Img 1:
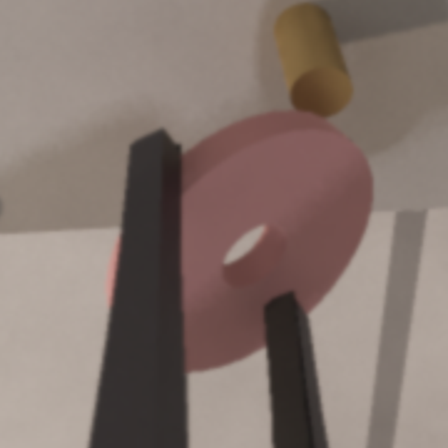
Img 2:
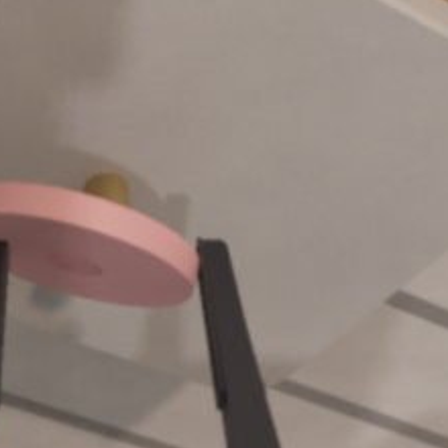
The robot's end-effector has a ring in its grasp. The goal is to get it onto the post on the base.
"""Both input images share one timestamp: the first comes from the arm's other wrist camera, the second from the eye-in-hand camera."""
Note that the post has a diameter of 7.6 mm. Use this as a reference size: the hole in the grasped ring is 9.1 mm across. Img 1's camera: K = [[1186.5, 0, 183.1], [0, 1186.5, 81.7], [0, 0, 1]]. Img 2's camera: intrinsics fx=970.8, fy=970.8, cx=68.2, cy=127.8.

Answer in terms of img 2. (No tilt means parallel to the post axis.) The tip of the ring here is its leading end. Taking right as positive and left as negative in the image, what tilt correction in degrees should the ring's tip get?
-16°

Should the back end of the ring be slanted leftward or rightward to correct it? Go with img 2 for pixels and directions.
It should be slanted rightward.

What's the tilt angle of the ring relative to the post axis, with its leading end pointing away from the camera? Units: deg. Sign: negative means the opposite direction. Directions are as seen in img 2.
-23

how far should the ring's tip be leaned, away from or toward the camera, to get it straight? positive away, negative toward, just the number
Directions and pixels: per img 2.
+23°

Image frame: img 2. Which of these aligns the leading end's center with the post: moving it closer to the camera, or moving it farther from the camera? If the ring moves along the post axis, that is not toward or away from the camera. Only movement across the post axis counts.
farther
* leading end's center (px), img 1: (234, 233)
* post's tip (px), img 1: (321, 93)
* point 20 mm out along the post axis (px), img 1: (353, 203)
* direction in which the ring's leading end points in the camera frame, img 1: [-0.53, -0.51, 0.68]
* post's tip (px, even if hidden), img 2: (108, 253)
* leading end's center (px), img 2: (79, 234)
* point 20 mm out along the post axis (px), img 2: (112, 358)
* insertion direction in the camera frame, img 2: [0.00, -0.67, 0.74]
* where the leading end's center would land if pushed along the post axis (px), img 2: (78, 182)
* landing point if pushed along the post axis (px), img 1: (225, 177)
